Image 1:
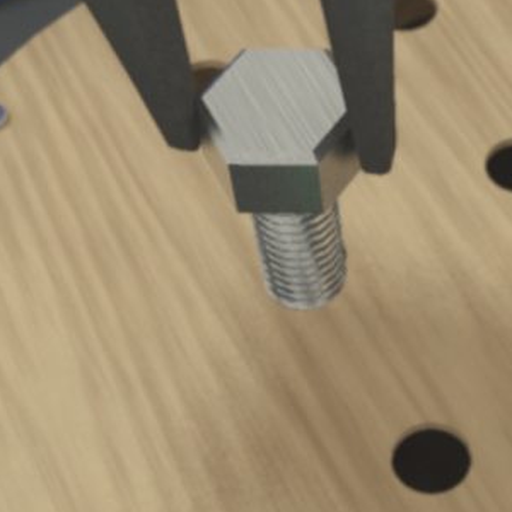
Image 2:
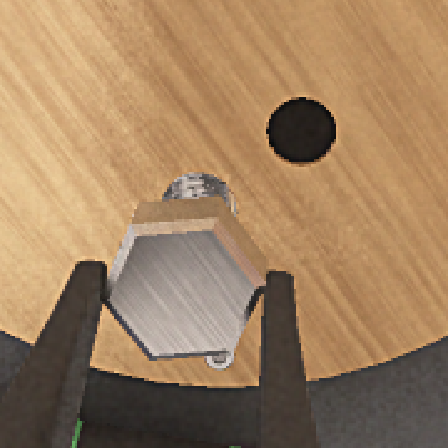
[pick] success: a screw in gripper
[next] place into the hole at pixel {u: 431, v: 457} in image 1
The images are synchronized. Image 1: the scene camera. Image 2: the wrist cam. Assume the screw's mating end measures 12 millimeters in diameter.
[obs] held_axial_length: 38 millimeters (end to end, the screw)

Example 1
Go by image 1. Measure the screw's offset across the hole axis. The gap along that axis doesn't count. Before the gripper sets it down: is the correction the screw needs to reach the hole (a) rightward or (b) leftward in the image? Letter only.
a
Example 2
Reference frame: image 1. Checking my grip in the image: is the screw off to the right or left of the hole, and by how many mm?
Left, 17.1 mm
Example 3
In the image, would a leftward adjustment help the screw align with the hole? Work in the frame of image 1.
No
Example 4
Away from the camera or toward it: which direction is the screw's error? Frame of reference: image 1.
Away from the camera.
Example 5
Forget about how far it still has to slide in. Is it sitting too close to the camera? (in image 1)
No
